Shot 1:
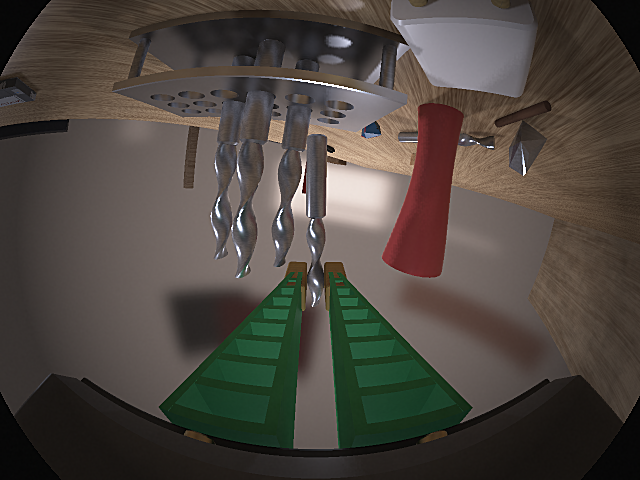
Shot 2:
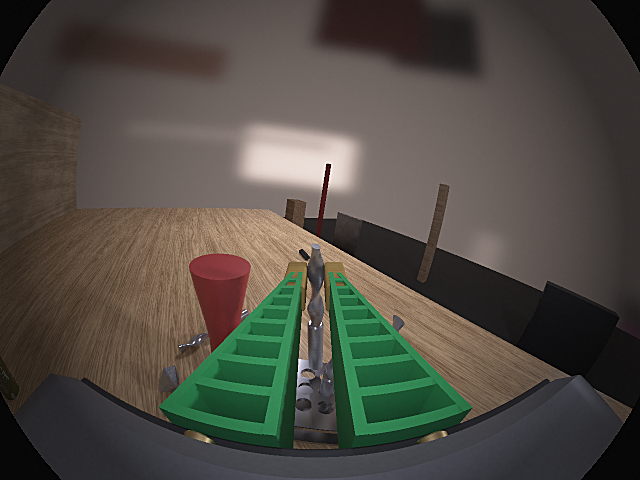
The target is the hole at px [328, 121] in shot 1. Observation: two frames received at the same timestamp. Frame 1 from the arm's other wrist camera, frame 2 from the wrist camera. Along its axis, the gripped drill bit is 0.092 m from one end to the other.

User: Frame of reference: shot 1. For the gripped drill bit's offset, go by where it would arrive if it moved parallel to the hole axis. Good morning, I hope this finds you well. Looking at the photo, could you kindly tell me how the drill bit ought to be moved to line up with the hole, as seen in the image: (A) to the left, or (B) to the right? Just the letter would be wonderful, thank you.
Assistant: B
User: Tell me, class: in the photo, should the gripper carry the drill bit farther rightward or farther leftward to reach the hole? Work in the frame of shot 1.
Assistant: It should carry it farther rightward.
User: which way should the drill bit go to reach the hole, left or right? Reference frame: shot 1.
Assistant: right
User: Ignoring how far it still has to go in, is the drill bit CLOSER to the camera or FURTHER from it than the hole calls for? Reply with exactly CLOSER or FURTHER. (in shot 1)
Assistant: FURTHER
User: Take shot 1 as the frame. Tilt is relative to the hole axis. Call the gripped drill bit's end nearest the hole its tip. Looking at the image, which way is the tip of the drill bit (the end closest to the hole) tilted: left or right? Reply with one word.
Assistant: left
